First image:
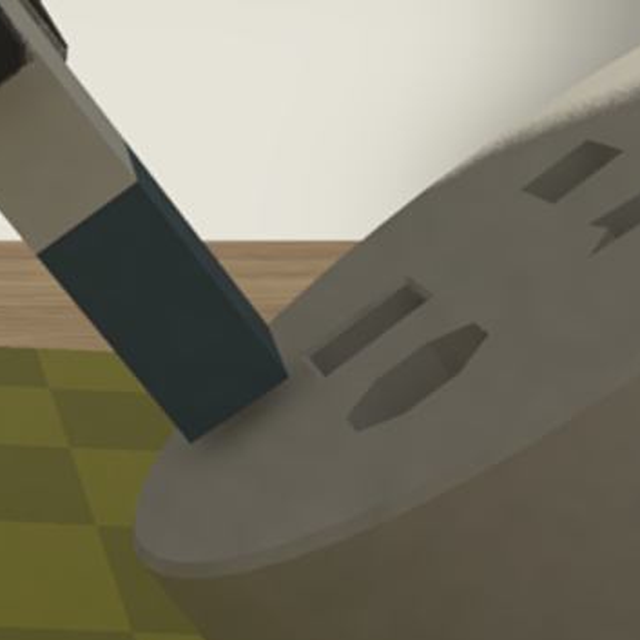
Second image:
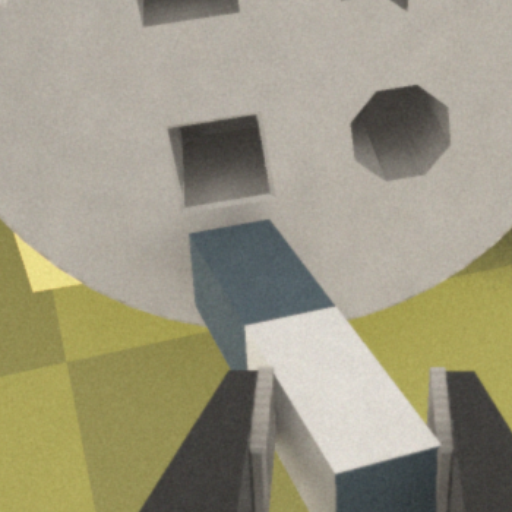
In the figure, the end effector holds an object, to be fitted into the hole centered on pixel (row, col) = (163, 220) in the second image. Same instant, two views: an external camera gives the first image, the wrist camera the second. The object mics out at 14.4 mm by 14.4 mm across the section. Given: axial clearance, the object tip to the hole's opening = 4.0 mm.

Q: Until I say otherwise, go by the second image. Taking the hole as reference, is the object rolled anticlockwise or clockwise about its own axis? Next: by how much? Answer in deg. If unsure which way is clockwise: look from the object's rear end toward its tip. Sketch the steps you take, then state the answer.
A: Across its tip, its midline runs from (191, 270) to (270, 254)
Matched to the hole, that would run from (192, 274) to (270, 250)
So it's rolled about 7° clockwise
Final answer: Clockwise, 7 deg
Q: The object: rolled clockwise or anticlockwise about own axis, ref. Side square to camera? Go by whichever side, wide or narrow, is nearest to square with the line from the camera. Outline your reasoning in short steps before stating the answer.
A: Across its tip, its midline runs from (191, 270) to (270, 254)
Square to the camera, that would run from (196, 284) to (266, 240)
So it's rolled about 25° clockwise
Final answer: Clockwise
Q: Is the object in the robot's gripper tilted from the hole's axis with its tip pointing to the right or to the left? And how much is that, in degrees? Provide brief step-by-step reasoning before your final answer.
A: Tip at (231, 262)
50 mm back along its center line: (336, 422)
If it were straight, that would be at (251, 444)
The difference has a component of 86.5 px to the right
At about 7.21 px/mm, that's 86.5 / 7.21 = 12.0 mm
Its rear end leans asin(12.0 / 50) = 14° that way, so its tip points to the left
Final answer: Left, 14 deg
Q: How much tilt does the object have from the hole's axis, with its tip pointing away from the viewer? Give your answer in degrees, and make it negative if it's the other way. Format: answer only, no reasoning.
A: 1
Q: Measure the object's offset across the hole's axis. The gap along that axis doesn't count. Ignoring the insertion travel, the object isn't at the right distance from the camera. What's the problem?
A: It's too far from the camera.
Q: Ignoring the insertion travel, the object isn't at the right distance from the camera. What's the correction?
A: Bring it closer to the camera.
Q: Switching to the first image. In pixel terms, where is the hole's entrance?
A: (364, 326)
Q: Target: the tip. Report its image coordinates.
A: (230, 384)
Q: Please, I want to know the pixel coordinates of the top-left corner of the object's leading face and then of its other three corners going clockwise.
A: (175, 391), (269, 326), (289, 377), (190, 444)
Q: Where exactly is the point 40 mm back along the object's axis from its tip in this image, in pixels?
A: (38, 142)
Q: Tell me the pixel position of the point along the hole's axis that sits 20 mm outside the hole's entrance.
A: (267, 197)
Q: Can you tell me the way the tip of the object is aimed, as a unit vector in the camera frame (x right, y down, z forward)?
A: [0.61, 0.66, 0.43]
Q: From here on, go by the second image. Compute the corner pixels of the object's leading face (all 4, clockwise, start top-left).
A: (188, 233), (269, 218), (272, 289), (195, 305)
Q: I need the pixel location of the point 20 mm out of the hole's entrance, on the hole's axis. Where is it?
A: (226, 219)
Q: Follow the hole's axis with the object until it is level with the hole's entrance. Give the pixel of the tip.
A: (230, 250)
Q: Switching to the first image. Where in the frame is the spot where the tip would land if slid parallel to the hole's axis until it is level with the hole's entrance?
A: (250, 409)
